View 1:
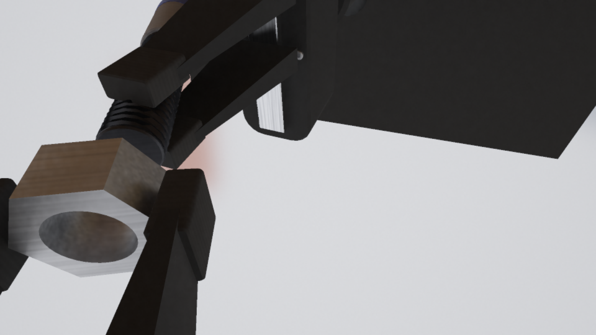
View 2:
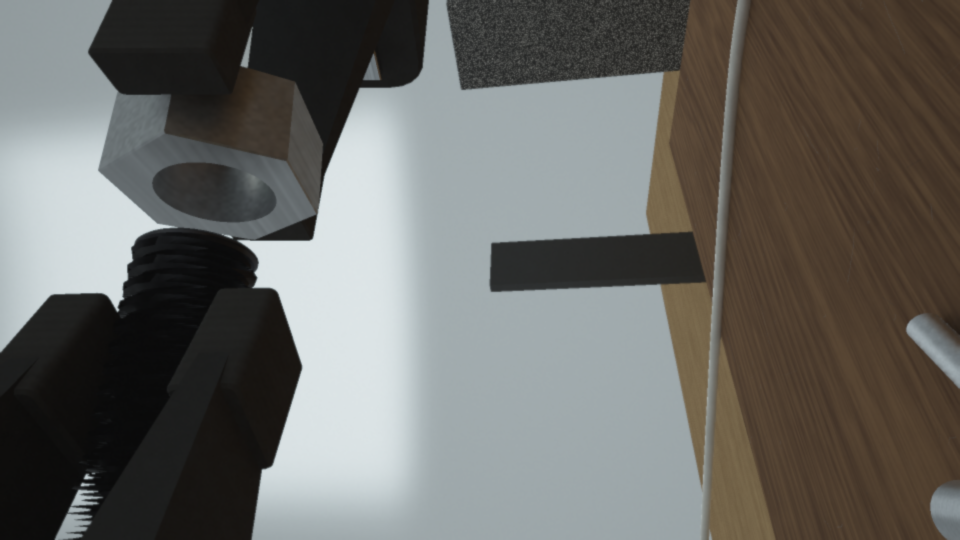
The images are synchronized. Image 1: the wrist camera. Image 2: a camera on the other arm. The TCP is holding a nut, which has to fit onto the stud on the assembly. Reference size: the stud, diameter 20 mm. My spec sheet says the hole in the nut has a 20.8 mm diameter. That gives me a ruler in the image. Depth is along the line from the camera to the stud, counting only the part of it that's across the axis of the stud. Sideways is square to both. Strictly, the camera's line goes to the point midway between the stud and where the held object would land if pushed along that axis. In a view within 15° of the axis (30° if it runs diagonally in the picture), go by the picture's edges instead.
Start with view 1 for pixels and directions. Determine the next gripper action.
Shift the nut 1.9 mm right and 1.5 mm closer to the camera. Then slide it straight on.
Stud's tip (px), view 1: (129, 153)
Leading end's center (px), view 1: (109, 186)
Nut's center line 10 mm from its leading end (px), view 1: (98, 215)
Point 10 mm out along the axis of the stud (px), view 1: (121, 177)
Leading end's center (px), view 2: (216, 195)
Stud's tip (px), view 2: (199, 252)
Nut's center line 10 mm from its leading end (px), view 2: (223, 149)
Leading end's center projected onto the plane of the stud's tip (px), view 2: (204, 259)
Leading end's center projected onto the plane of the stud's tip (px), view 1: (121, 154)
